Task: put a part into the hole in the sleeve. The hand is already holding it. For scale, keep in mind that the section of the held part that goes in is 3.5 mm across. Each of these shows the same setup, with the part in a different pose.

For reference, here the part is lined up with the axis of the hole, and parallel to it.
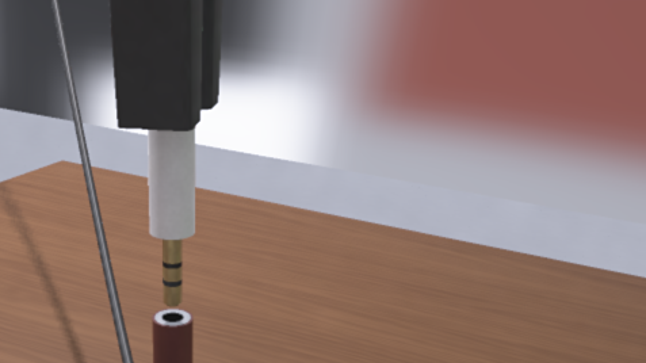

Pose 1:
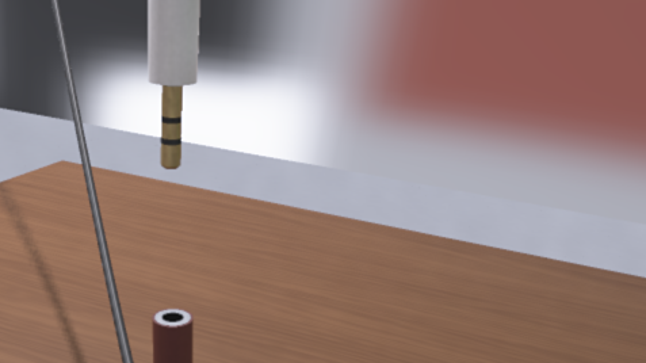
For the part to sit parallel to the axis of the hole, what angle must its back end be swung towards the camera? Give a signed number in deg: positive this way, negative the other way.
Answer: -1
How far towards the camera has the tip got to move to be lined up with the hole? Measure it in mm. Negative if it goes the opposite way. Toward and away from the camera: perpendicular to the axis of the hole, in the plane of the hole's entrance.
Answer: +3.2
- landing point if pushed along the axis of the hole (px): (171, 310)

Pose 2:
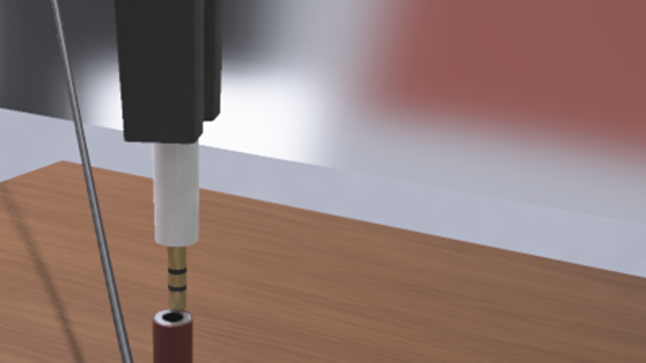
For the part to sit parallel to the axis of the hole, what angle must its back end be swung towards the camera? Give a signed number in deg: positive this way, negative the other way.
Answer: 0
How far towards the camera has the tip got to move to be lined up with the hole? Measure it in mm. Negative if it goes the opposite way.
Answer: +3.6
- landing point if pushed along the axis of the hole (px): (177, 309)

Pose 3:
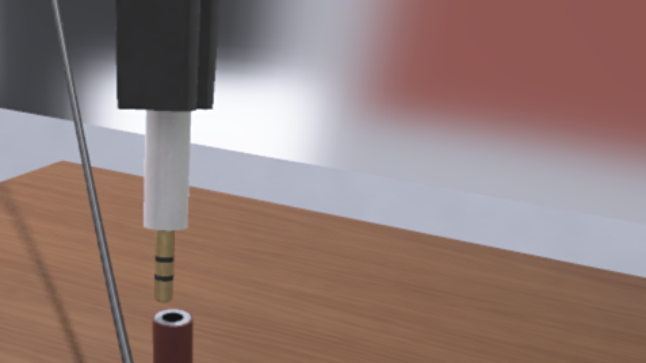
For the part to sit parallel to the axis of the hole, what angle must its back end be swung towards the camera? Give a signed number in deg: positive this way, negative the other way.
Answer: +9
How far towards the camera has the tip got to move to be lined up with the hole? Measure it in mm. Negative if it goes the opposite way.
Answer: +1.6
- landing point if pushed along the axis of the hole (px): (163, 313)

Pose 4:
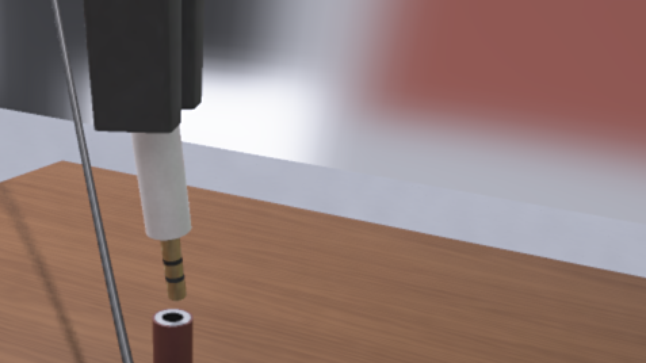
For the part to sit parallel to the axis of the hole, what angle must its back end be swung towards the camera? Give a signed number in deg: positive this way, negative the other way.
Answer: -7
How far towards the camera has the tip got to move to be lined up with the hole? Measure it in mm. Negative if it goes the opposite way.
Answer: +0.4
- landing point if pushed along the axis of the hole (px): (177, 316)

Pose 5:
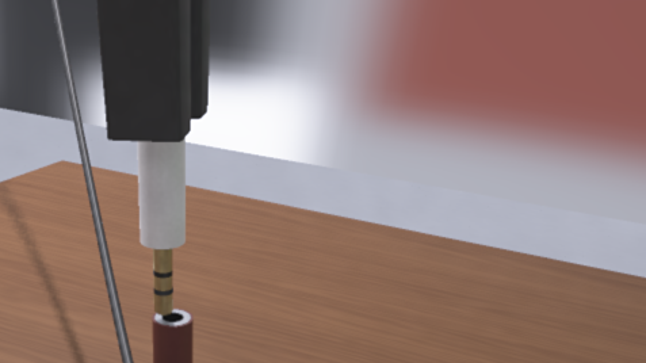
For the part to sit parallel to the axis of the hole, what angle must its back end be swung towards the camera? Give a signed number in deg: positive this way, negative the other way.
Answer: 0
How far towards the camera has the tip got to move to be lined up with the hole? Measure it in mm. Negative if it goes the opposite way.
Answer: -0.6
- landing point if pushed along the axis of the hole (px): (163, 319)

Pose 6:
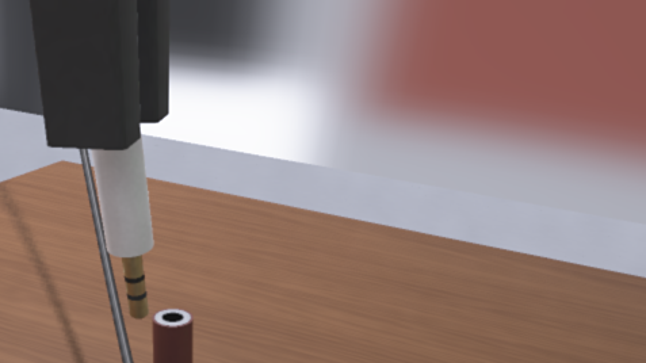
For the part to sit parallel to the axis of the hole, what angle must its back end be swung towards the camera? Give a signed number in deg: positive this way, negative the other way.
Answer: -7
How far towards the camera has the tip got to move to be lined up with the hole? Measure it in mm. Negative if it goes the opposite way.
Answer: -4.2
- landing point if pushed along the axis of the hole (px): (140, 328)

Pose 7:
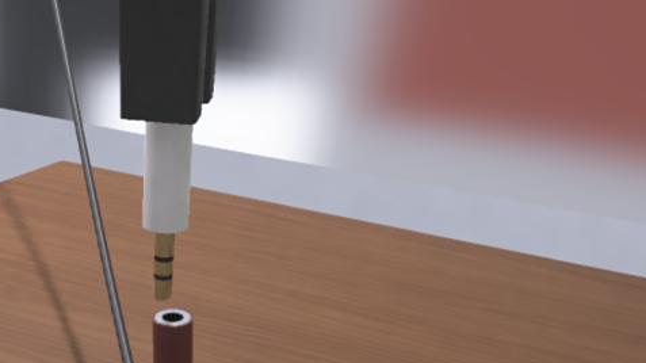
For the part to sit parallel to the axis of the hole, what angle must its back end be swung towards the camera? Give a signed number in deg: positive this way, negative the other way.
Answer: 0
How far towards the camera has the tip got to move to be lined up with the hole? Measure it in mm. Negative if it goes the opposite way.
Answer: +0.4
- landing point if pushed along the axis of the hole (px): (162, 316)
